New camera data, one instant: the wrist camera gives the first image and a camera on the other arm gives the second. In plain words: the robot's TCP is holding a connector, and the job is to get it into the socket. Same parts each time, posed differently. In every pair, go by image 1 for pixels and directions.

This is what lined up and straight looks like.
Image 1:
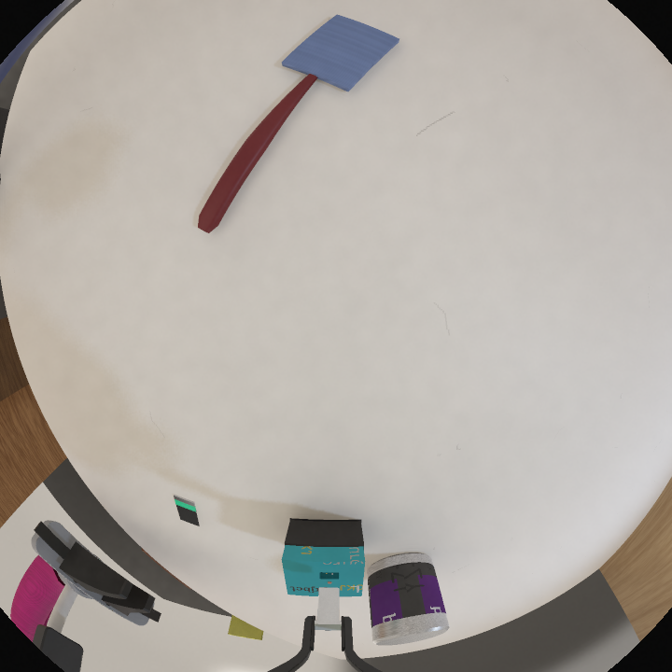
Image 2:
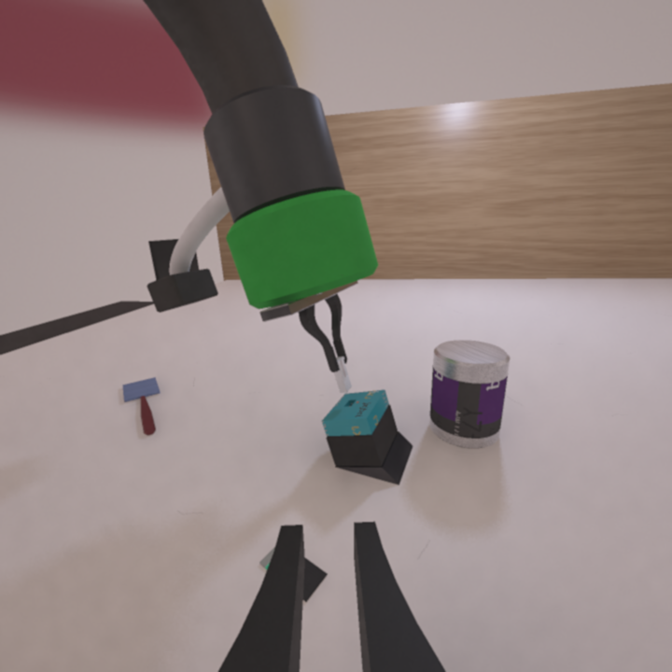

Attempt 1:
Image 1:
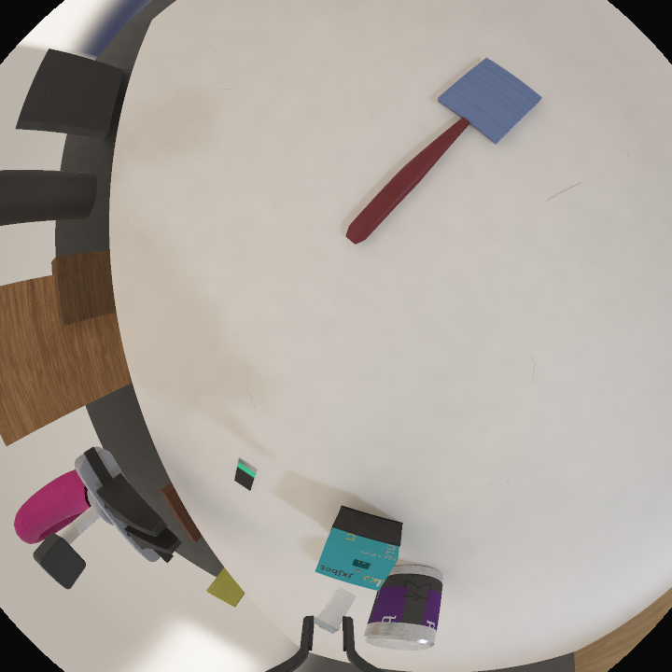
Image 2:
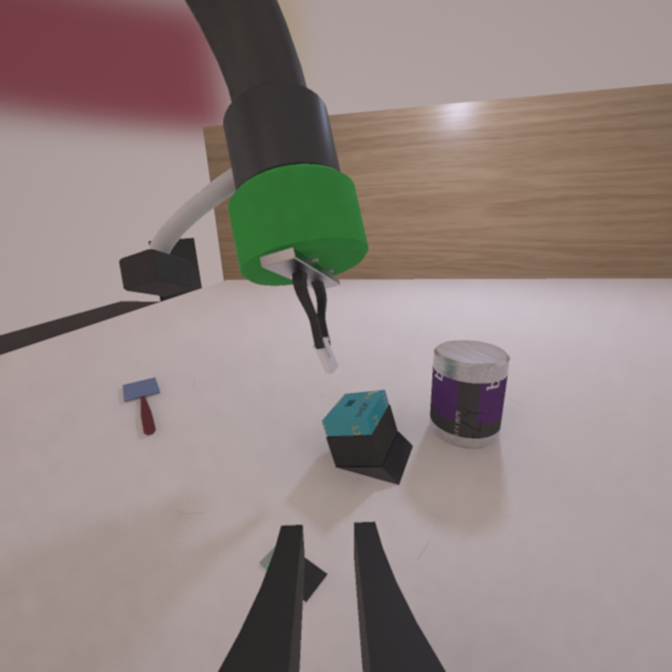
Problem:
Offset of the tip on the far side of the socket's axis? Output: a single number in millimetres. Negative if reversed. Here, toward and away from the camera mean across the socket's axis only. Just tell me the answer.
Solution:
-4.1

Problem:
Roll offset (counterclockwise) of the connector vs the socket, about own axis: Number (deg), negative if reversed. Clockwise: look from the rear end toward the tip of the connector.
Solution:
-11.6

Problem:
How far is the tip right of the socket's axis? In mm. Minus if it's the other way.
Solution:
-2.7

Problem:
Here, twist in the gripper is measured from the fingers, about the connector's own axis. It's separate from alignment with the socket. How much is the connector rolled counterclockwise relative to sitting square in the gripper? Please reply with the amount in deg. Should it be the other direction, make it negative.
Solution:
-26.6

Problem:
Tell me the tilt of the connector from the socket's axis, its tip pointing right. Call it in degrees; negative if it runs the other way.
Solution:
9.6
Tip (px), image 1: x=346, y=593

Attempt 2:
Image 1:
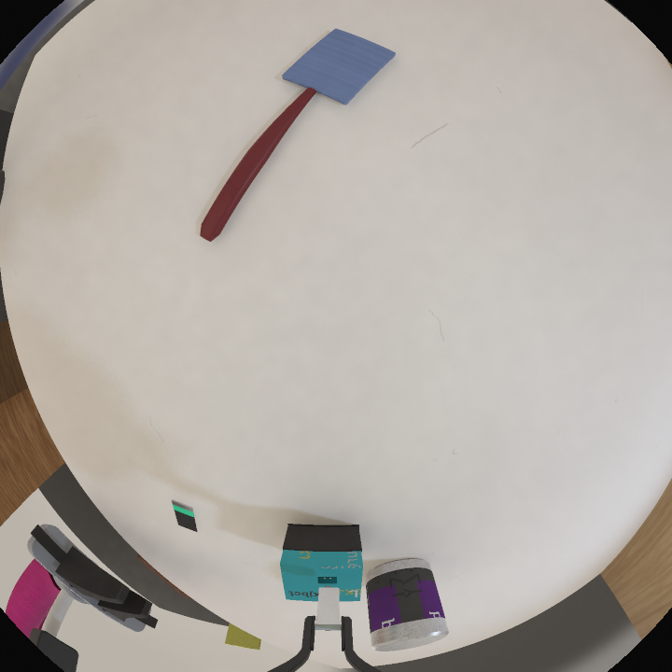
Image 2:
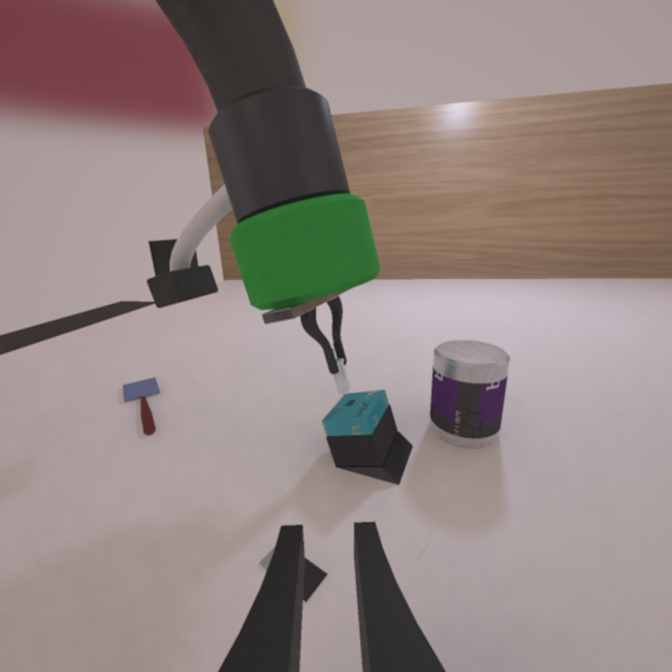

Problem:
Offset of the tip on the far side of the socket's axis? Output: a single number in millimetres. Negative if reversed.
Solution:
-1.9

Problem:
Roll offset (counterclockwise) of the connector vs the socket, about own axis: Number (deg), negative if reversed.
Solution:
0.0

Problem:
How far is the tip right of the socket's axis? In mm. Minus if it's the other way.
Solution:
0.8

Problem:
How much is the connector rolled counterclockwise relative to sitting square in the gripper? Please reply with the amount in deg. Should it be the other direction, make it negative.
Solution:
0.0

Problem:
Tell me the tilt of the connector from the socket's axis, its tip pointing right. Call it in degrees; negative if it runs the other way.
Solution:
0.5
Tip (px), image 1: x=329, y=590

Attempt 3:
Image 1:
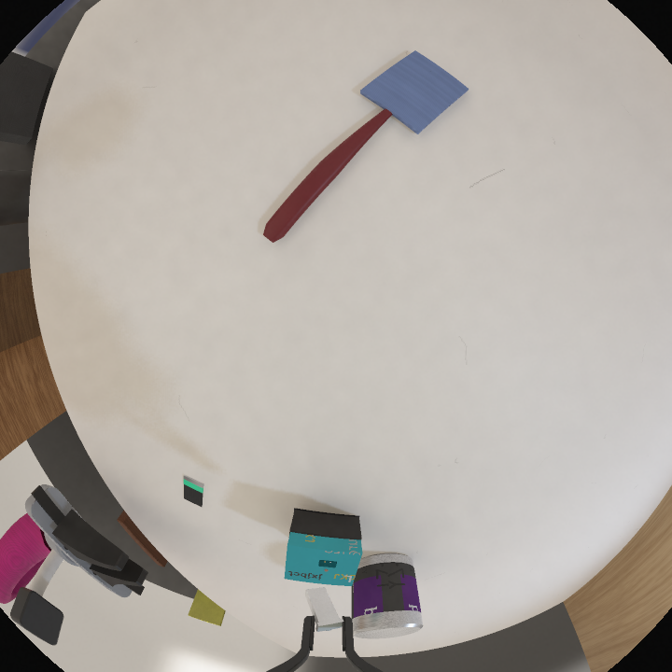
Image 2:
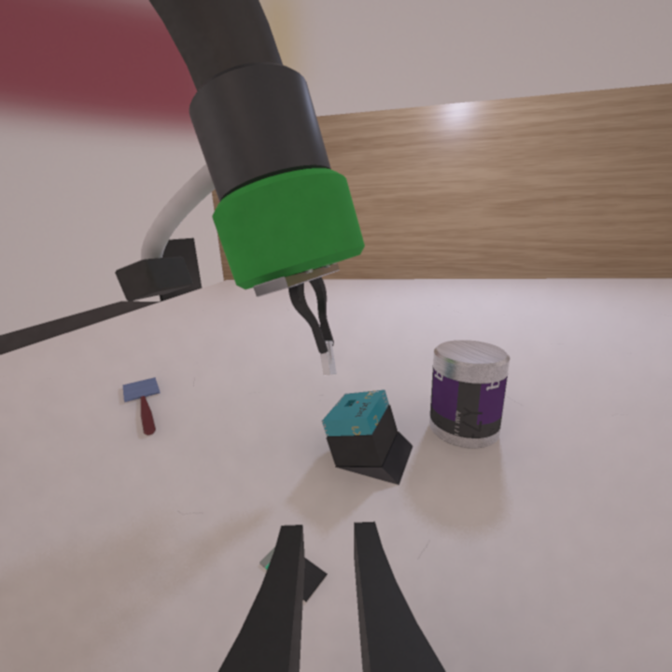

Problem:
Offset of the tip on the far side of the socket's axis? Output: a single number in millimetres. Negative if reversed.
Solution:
-5.4

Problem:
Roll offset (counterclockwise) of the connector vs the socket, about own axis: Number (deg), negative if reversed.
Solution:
-0.6

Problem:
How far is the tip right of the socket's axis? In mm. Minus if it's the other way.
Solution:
-5.4

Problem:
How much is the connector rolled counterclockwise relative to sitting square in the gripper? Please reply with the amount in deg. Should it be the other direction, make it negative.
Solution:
-9.2

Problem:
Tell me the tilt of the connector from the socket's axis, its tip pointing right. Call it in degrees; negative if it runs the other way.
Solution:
-19.6
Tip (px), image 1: x=314, y=591

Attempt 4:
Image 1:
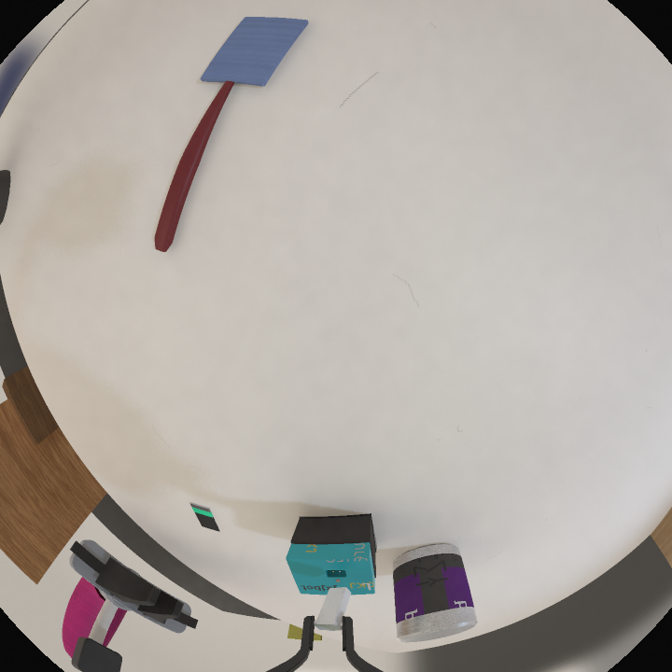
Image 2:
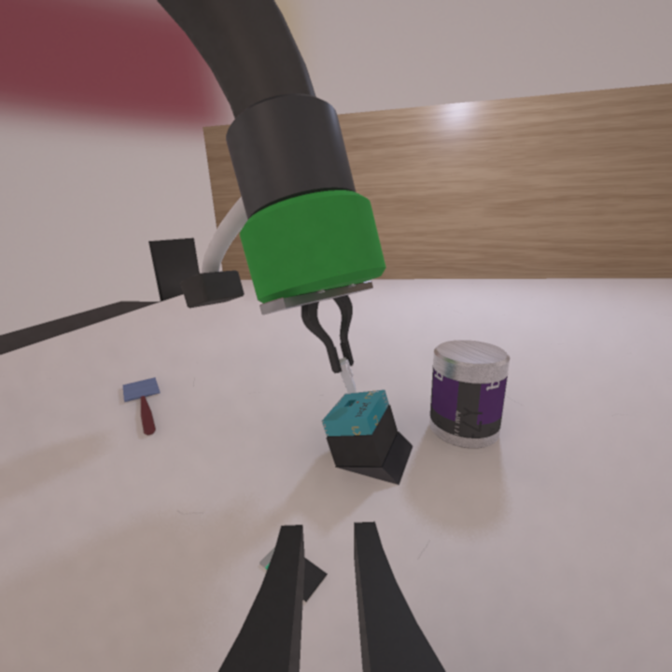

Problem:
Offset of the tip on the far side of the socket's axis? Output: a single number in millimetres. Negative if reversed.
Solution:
2.6

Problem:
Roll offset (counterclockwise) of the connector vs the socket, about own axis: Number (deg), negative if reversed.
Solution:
20.1

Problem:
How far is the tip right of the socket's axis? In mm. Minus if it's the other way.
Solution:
3.0

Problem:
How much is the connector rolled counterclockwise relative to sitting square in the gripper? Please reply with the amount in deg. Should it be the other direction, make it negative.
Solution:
29.3

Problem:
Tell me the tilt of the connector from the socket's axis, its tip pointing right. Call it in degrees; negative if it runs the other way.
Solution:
8.5
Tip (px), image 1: x=340, y=590
